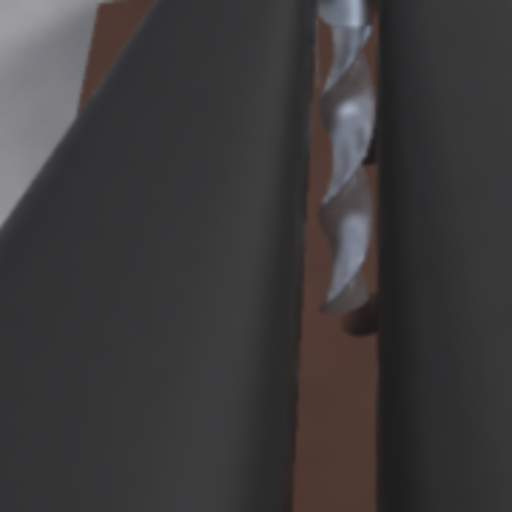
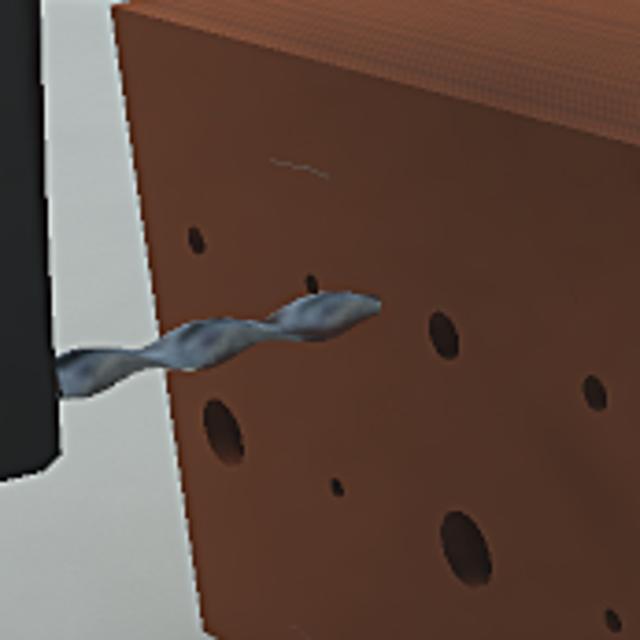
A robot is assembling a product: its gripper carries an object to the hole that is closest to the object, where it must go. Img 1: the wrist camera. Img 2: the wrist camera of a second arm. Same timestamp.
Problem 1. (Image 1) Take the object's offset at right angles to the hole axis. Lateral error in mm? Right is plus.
-1.4 mm
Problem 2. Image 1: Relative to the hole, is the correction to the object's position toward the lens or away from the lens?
Away from the lens
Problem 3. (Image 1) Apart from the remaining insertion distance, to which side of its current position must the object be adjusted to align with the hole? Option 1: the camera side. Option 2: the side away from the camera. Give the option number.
2
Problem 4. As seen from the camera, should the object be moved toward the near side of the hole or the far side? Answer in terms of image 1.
far
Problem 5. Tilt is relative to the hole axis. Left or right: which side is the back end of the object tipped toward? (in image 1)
Right
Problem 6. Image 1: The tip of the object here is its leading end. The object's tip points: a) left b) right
a
